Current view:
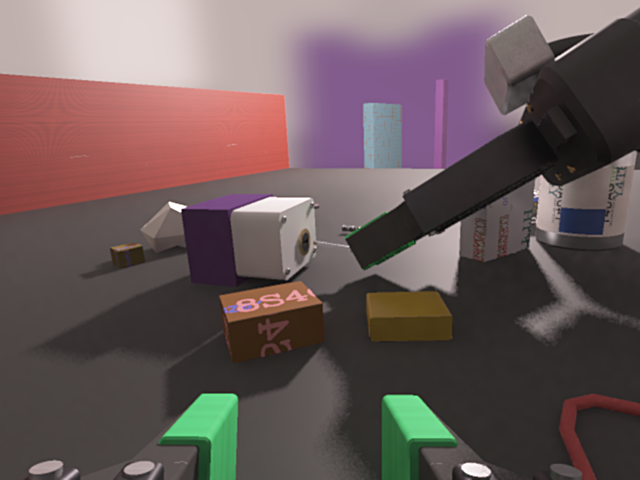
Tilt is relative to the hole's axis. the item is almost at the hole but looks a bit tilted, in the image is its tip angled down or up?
its tip is angled up.

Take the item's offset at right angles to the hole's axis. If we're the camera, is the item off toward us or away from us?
toward us

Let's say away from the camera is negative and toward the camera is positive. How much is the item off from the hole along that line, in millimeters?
+7.7 mm

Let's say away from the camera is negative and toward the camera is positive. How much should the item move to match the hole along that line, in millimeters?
-7.7 mm
